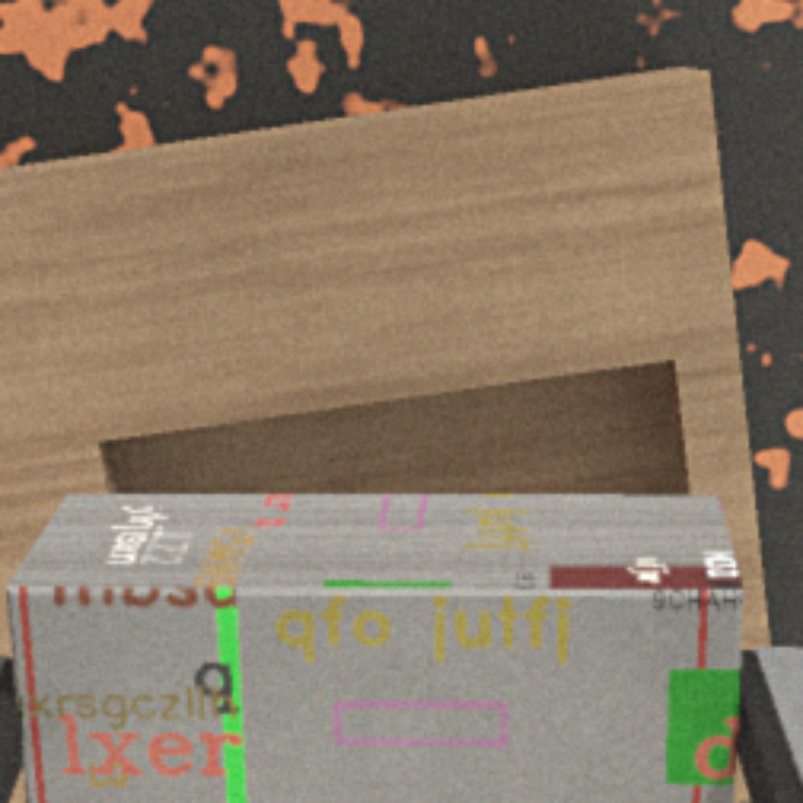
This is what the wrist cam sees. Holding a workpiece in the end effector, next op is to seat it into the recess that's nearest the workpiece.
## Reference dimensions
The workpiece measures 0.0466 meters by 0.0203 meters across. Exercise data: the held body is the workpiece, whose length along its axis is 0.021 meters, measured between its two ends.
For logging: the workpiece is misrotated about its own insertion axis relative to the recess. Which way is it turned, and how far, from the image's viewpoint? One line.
clockwise 8 degrees
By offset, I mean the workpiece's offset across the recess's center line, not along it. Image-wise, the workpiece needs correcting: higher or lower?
Higher
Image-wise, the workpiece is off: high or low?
Low
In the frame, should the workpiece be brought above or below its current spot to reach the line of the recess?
Above
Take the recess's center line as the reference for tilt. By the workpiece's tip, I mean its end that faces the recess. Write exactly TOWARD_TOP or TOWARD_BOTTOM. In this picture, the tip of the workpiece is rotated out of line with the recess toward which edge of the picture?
TOWARD_TOP
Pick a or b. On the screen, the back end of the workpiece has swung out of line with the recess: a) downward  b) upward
a
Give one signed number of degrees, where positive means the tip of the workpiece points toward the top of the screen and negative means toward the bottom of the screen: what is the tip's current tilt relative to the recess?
6
